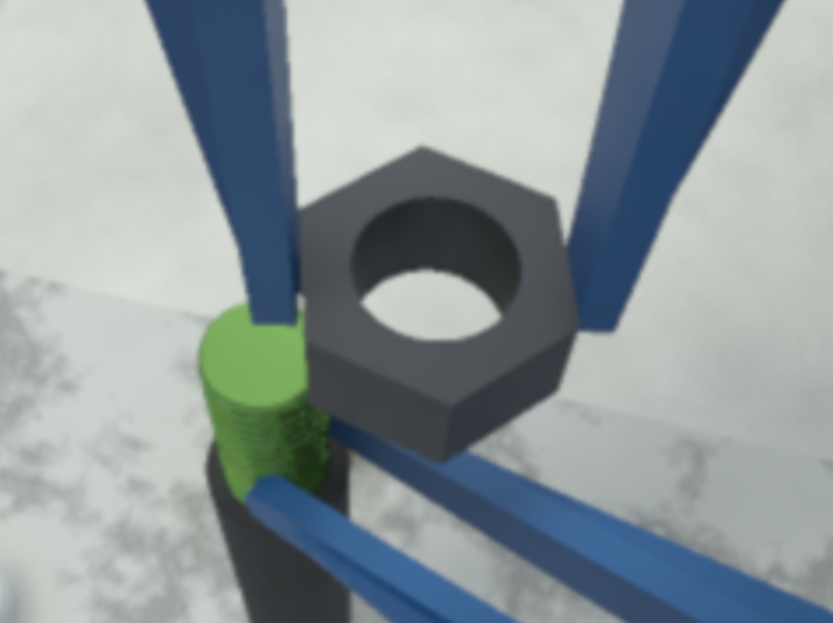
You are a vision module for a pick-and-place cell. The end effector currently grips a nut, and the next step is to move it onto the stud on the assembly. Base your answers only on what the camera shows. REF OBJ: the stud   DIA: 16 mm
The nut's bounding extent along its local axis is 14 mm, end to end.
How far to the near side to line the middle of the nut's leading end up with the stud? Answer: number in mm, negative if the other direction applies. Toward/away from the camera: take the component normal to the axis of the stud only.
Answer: -7.6
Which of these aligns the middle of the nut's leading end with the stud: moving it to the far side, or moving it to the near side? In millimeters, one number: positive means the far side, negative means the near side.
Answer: 7.6
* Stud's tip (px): (260, 352)
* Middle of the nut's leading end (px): (428, 336)
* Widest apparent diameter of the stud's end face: 120 px
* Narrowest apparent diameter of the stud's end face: 104 px
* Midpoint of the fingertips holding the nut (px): (432, 303)
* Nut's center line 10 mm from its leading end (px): (434, 285)
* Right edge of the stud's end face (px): (320, 350)
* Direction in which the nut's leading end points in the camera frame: [0.02, 0.47, 0.88]
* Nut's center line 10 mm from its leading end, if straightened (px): (434, 285)
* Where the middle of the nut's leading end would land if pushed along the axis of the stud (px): (420, 404)
